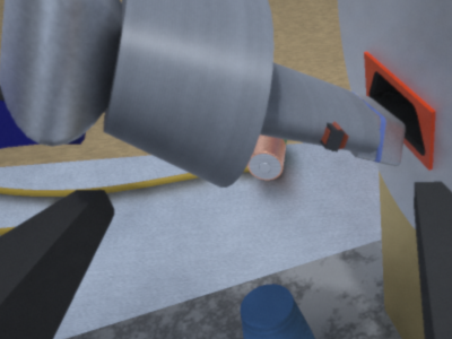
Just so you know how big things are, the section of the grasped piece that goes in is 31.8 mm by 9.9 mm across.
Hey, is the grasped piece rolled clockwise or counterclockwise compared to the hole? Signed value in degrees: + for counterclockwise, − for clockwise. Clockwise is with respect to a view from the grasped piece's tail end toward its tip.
7

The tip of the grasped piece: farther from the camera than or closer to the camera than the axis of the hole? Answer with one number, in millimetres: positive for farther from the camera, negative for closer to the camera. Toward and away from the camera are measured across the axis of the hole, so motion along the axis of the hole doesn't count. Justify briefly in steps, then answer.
Tip at [380, 127], hole at [394, 107]
Gap along the axis ≈ 5.2 mm
Pushed straight in, it lands at [397, 122]
Its miss has a component of 0.2 px farther from the camera
Scale that way ≈ 1.42 px/mm
Offset = 0.2 / 1.42 = 0.1 mm
=> 0.1

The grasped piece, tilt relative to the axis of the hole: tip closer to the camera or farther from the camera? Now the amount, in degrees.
farther, 15°

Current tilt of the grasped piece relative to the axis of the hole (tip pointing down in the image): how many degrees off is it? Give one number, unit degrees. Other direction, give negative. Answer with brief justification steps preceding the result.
Tip at [380, 127]
50 mm back along its center line: [189, 73]
If it were straight, that would be at [194, 181]
The difference has a component of 101.5 px up in the image
At about 4.52 px/mm, that's 101.5 / 4.52 = 22.5 mm
Its tail end leans asin(22.5 / 50) = 27° that way, so its tip points down in the image
=> 27

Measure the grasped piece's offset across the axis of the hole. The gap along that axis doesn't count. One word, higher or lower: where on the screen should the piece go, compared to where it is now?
higher

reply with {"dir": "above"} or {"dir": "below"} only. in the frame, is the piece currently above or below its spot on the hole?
{"dir": "below"}

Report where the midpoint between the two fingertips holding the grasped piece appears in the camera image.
[99, 45]

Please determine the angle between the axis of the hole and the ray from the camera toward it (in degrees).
67°

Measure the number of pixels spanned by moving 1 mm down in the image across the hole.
3.7
